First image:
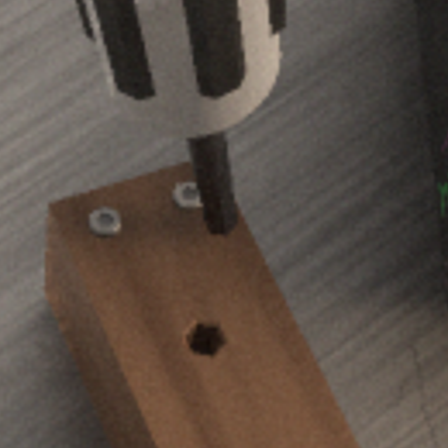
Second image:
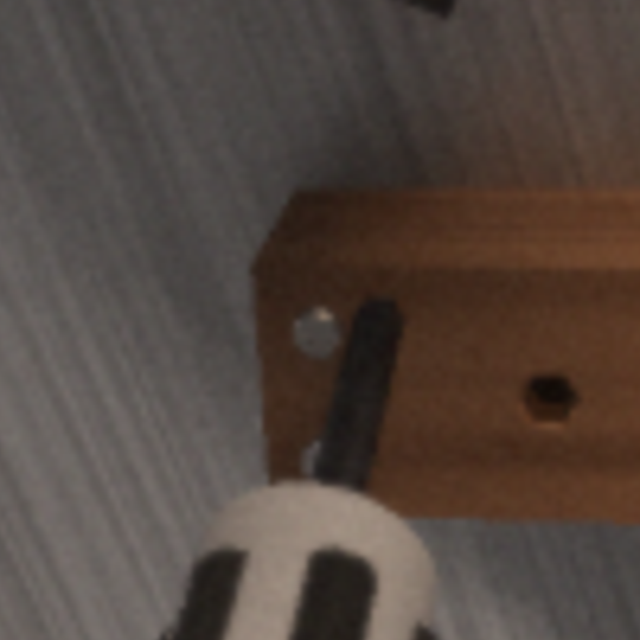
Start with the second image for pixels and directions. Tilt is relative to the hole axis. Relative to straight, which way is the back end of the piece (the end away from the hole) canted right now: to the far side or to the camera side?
Far side
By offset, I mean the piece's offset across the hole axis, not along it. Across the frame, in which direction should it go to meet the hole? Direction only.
right
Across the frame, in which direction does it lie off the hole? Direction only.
left
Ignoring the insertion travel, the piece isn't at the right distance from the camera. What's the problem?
It's too close to the camera.
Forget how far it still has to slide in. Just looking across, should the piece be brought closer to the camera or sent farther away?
farther away
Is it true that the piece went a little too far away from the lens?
No
